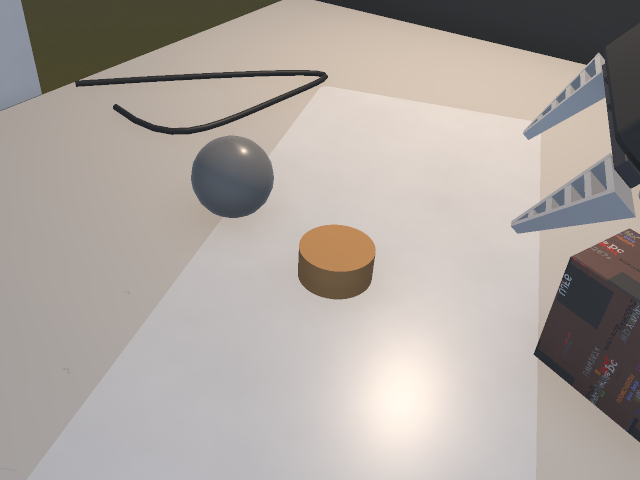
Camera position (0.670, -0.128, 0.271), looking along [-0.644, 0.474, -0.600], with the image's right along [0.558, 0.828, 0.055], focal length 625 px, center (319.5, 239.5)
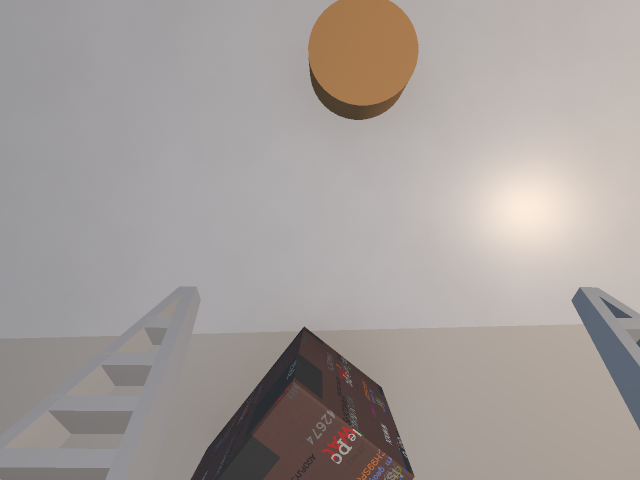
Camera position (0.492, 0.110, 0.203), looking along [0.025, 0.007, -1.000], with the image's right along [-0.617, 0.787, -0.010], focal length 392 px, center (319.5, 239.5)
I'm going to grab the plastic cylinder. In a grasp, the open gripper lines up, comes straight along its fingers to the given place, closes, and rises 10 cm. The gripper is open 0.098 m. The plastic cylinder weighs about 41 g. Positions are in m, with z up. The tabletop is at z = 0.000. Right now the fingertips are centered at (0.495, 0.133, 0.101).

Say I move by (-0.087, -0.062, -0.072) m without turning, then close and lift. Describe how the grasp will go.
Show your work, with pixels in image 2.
Open fingertips: (260, 23) and (484, 22)
Their height above the table: 0.029 m
Way in: clear.
Between the pads: nothing. They close 0.006 m short of it.
Answer: The fingers miss it, and close on air.
